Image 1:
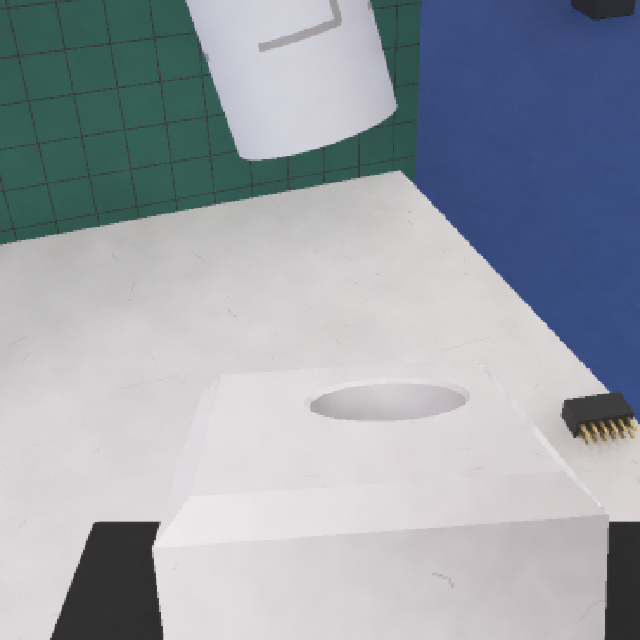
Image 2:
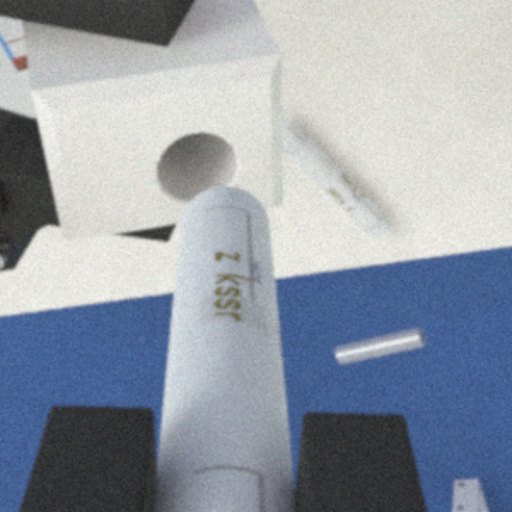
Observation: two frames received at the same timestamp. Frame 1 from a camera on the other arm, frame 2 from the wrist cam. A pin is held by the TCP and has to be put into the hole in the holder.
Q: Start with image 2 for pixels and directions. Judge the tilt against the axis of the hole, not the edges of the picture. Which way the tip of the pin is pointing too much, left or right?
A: It points too much to the right.
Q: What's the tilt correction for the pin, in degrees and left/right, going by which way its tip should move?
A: 8° left
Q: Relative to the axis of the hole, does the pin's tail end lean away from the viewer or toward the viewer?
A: toward
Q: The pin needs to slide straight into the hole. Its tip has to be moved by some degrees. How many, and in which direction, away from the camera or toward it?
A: 16 degrees, toward the camera.
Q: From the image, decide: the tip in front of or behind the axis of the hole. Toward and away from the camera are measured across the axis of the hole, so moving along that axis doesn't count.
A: in front
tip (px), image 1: (317, 128)
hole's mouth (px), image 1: (387, 397)
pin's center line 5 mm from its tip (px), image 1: (298, 65)
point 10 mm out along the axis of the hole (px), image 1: (382, 284)
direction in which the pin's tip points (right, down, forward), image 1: [0.27, 0.82, 0.50]
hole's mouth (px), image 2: (198, 169)
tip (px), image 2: (225, 227)
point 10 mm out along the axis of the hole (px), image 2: (209, 203)
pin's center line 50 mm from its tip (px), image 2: (225, 419)
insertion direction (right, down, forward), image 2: [-0.23, -0.68, 0.70]
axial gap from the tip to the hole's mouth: 22.8 mm
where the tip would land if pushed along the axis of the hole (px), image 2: (197, 145)
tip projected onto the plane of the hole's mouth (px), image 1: (333, 400)
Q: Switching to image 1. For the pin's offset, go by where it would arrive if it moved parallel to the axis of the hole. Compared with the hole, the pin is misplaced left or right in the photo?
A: Left
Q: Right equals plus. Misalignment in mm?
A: -4.7 mm
